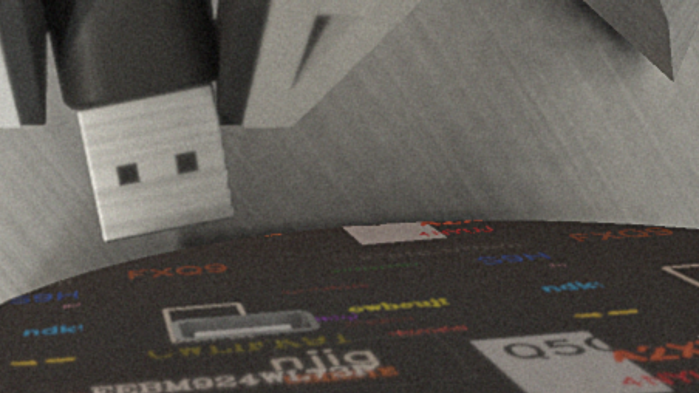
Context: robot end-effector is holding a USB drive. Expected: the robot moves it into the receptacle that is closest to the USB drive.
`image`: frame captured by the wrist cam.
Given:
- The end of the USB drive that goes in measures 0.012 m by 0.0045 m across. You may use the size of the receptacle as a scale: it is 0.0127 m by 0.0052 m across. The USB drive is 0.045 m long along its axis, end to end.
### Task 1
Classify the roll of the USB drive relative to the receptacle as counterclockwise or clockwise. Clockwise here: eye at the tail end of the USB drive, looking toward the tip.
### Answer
clockwise
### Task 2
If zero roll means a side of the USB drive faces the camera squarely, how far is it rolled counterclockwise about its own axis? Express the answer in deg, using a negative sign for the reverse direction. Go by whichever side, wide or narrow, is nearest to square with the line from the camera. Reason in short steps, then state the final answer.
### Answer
Across its tip, its midline runs from [104, 237] to [232, 212]
Square to the camera, that would run from [104, 237] to [232, 212]
So it's rolled about 0°
Answer: 0
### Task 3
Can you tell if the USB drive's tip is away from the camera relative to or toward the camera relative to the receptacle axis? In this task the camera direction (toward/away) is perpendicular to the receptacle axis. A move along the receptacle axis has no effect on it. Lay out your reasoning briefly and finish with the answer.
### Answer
Tip at [168, 225], receptacle at [244, 325]
Gap along the axis ≈ 11.2 mm
Pushed straight in, it lands at [174, 340]
Its miss has a component of 11.5 px toward the camera
Scale that way ≈ 3.21 px/mm
Offset = 11.5 / 3.21 = 3.6 mm
Answer: toward
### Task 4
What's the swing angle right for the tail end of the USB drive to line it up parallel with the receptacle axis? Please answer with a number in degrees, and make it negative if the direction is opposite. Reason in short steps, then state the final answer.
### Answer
Tip at [168, 225]
10 mm back along its center line: [147, 116]
If it were straight, that would be at [161, 114]
The difference has a component of 13.7 px left
At about 11.24 px/mm, that's 13.7 / 11.24 = 1.2 mm
Its tail end leans asin(1.2 / 10) = 7° that way, so its tip points right
Answer: +7
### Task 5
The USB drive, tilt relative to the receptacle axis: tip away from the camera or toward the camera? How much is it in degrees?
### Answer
1 deg away
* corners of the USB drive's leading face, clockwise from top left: [105, 231], [230, 207], [234, 218], [103, 243]
